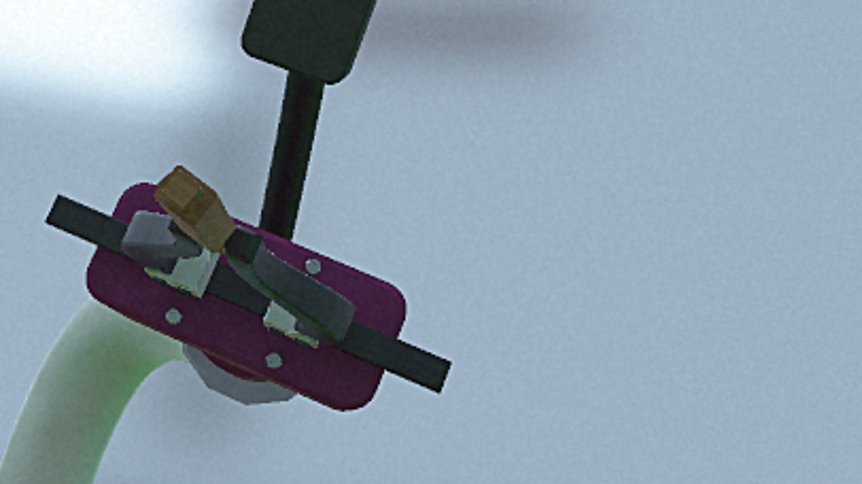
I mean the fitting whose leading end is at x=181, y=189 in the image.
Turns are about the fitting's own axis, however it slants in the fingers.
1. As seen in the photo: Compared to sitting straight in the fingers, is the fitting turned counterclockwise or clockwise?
clockwise
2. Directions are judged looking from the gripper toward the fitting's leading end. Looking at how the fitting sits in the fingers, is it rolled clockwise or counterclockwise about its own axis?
counterclockwise
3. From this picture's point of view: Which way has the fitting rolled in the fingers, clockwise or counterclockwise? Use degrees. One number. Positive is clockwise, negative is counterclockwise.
15
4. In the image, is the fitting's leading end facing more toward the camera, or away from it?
toward
